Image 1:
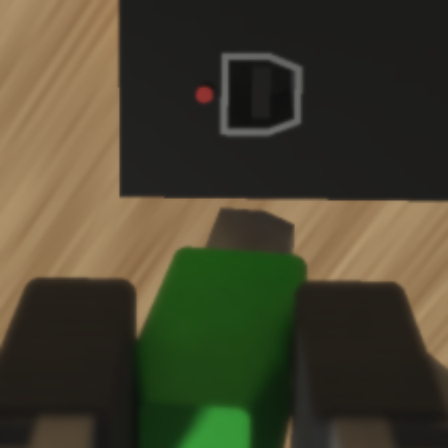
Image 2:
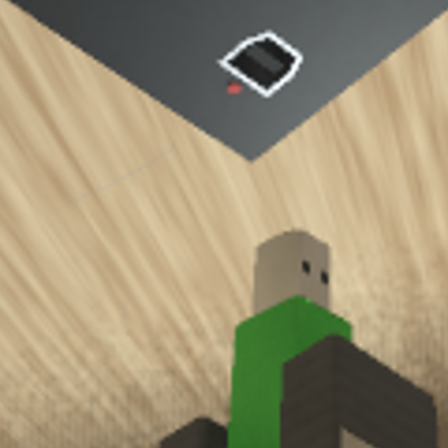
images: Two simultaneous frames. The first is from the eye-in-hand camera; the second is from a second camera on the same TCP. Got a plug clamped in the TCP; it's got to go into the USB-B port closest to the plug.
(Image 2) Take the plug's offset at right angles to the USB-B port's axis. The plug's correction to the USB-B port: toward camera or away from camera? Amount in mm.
Toward camera, 4.3 mm.

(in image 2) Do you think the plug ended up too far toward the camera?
No

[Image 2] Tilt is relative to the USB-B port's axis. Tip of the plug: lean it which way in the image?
Left

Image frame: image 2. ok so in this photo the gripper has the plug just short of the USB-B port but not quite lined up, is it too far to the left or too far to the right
too far to the right

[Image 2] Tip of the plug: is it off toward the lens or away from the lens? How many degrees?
Toward the lens, 6°
